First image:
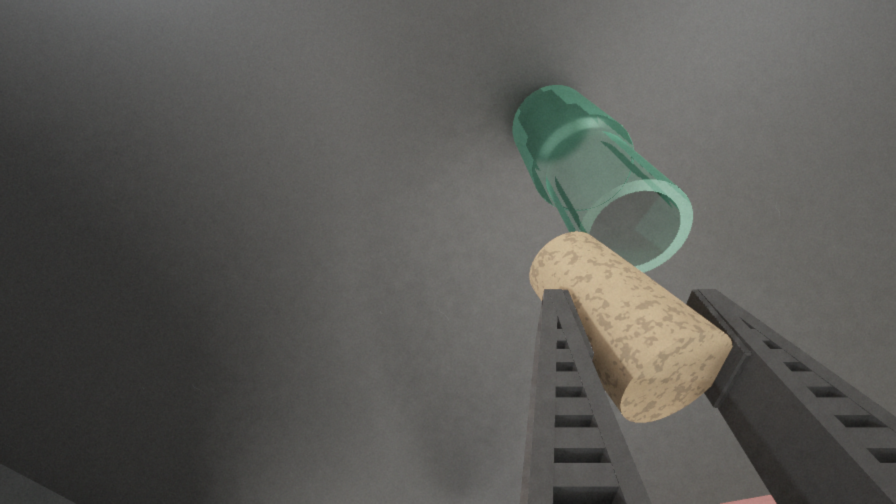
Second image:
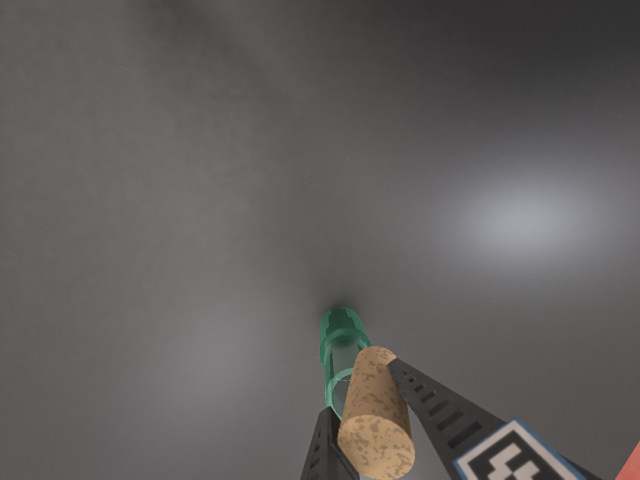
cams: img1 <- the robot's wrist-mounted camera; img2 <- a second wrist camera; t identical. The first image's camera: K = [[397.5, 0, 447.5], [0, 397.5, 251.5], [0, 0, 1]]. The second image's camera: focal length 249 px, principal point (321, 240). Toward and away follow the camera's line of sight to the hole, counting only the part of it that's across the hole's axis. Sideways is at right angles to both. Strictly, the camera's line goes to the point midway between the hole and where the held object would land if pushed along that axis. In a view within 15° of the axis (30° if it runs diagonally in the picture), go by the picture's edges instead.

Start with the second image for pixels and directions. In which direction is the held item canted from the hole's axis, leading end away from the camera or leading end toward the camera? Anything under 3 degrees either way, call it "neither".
Toward
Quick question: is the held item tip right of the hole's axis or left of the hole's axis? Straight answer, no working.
Right
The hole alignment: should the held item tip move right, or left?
Left
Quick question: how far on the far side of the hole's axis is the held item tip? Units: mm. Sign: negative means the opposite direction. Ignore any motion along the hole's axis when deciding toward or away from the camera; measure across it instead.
-14.7
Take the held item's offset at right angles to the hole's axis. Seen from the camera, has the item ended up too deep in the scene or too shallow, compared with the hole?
Too shallow
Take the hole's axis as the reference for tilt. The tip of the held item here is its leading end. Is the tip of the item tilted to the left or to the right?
The tip is tilted to the right.
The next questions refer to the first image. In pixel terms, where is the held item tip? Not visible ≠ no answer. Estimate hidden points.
(564, 265)
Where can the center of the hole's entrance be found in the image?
(634, 231)
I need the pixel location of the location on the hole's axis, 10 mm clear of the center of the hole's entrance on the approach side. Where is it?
(649, 250)
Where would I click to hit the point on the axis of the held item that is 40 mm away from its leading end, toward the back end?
(668, 371)
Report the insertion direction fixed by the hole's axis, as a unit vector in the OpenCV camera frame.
[-0.01, -0.55, 0.84]
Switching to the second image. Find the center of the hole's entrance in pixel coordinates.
(355, 398)
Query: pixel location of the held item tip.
(377, 366)
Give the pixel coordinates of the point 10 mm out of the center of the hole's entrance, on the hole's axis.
(358, 411)
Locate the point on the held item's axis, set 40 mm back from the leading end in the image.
(375, 441)
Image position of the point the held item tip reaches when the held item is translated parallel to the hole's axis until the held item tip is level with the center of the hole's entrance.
(375, 362)
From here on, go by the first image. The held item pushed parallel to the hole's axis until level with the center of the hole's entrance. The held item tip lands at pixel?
(561, 258)
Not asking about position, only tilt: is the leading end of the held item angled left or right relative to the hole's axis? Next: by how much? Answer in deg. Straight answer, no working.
Left, 14 degrees
